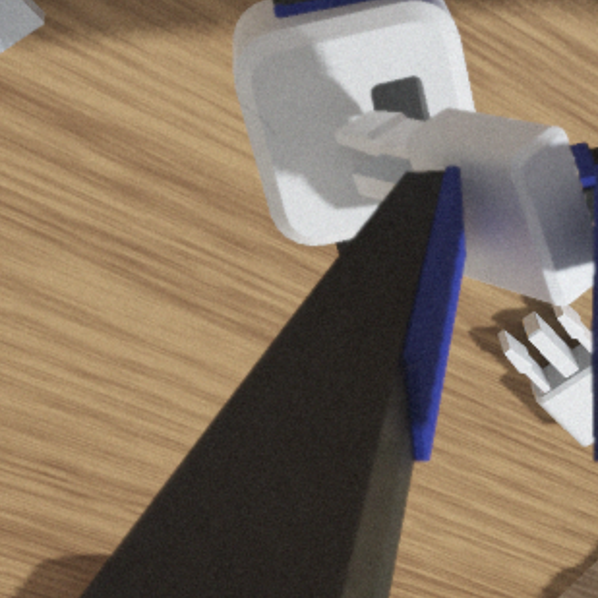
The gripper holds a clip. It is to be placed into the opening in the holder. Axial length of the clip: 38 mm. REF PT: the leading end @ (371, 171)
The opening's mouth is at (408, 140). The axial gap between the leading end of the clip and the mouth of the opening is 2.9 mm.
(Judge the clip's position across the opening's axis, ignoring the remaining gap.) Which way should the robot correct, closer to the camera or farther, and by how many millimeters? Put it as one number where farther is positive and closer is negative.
-1.7 mm
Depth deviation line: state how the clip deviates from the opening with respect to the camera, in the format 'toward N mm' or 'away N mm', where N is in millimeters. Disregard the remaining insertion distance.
away 1.7 mm
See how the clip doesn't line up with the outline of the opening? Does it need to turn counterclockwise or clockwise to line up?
clockwise
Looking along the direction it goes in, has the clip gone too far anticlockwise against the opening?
Yes
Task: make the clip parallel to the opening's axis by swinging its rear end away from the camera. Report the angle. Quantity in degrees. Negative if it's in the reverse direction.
2
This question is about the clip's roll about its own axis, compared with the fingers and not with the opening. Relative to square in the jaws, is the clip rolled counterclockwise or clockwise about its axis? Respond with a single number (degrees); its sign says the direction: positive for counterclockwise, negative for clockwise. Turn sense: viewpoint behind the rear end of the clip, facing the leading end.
20
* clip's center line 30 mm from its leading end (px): (518, 207)
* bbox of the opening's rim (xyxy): [368, 73, 446, 205]
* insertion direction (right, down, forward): [-0.19, -0.38, 0.90]
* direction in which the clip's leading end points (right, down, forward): [-0.68, -0.14, 0.72]
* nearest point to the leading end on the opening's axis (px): (410, 148)
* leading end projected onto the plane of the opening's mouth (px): (369, 163)
